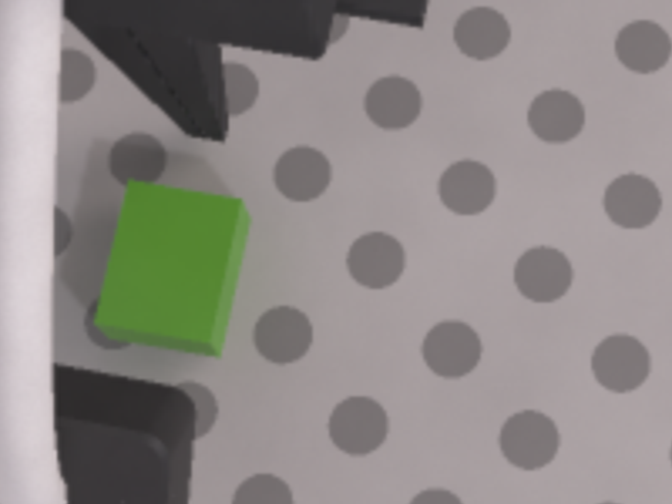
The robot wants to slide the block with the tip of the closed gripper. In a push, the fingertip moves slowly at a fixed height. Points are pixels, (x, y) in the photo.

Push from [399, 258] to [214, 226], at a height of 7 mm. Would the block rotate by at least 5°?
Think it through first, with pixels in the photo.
In the photo, it goes mostly left.
The center of mass is at [174, 269].
The push's line passes above the center of mass.
Pushing left, above the center of mass, turns it counterclockwise.
Answer: Yes.
